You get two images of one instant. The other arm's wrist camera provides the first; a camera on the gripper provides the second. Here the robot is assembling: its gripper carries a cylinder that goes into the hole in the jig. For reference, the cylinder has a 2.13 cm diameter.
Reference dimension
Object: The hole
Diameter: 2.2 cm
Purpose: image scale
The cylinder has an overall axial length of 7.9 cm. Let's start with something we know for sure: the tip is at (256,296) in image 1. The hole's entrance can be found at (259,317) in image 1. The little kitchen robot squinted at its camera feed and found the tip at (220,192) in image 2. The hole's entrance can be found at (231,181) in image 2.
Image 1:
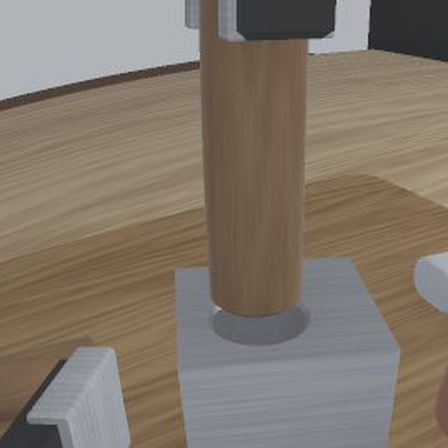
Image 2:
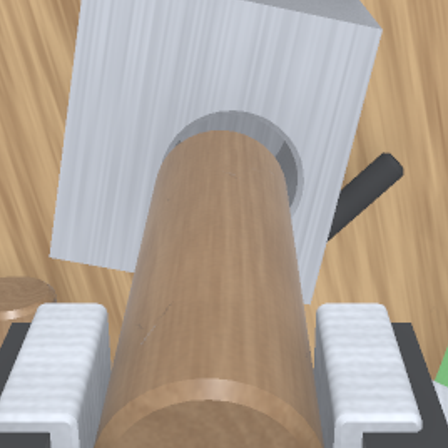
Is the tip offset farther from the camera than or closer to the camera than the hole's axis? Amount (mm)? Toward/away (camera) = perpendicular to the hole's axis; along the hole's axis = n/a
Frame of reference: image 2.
0.2 mm farther
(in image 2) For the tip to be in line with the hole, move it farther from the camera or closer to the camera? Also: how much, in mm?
0.2 mm closer
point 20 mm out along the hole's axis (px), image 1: (258,238)
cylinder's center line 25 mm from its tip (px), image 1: (254,194)
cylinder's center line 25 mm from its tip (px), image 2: (218,252)
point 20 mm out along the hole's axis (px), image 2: (231,225)
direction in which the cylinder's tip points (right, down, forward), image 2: [0.00, -0.45, 0.89]
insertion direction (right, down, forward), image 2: [0.00, -0.45, 0.89]
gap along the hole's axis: 4.6 mm
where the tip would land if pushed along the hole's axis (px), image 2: (221,183)
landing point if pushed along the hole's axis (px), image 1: (256,313)
